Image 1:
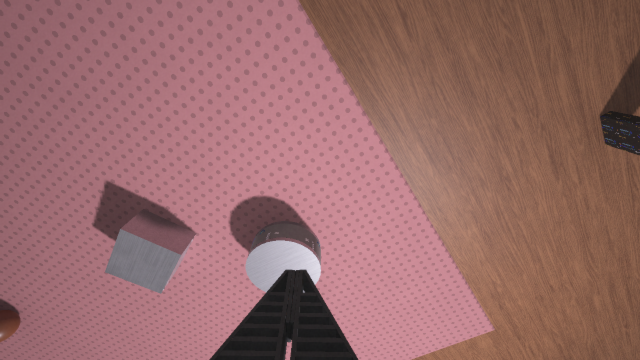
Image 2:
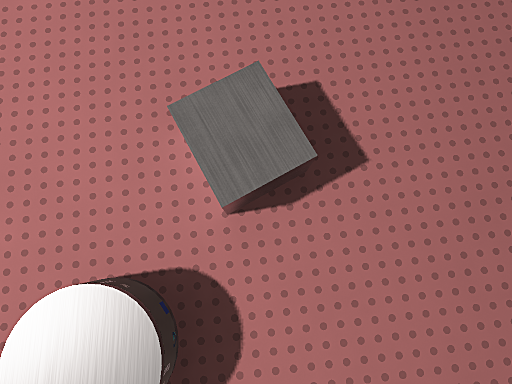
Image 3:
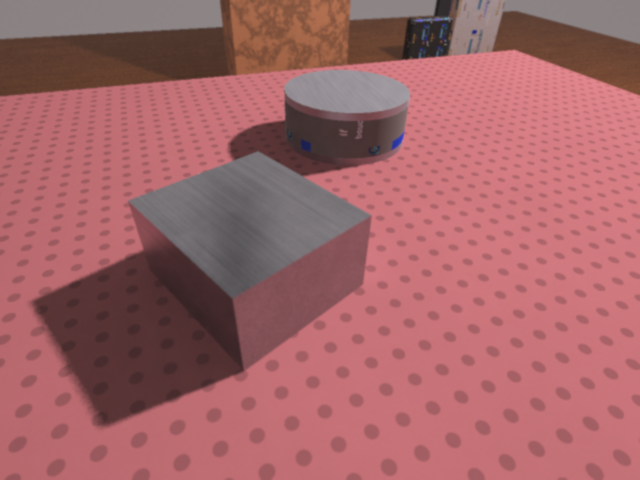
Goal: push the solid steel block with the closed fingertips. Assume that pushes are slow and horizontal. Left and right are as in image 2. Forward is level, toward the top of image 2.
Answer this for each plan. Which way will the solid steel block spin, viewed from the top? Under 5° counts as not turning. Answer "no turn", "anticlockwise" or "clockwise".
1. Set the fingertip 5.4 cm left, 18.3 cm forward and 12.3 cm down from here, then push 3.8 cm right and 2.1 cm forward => no turn
